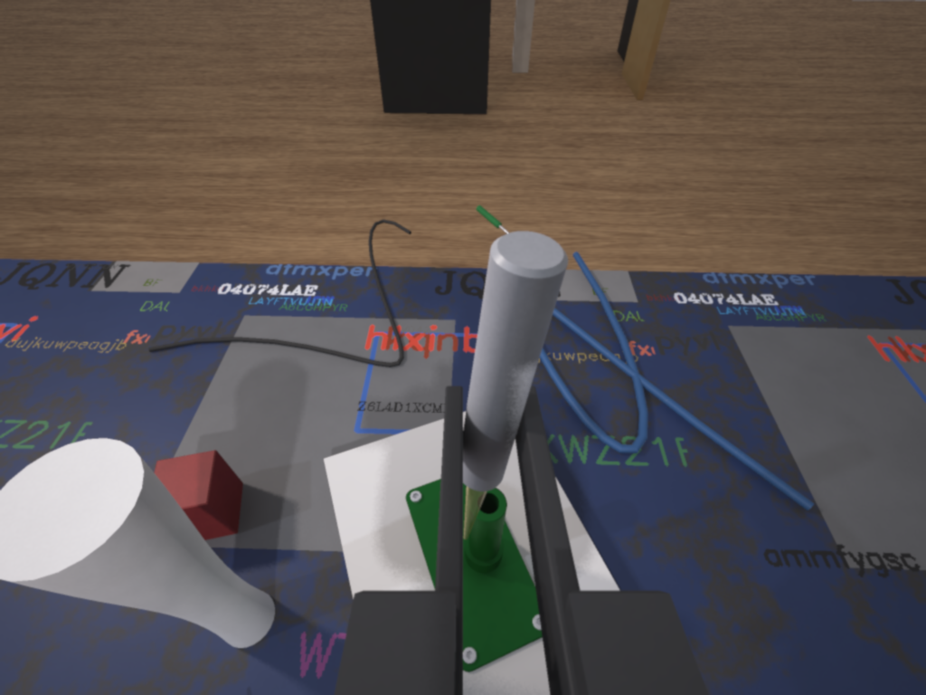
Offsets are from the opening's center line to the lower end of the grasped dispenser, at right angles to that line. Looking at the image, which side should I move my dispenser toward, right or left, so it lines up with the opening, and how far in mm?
Right, 7.8 mm
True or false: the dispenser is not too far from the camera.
True
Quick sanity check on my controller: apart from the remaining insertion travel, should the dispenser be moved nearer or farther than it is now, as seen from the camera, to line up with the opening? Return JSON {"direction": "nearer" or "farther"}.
{"direction": "farther"}
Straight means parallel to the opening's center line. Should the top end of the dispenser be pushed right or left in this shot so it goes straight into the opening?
Left.
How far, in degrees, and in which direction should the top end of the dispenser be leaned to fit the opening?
5° to the left
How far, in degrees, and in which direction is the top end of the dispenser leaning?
5° to the right
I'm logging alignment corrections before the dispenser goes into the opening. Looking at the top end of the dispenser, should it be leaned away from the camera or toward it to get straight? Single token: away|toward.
toward
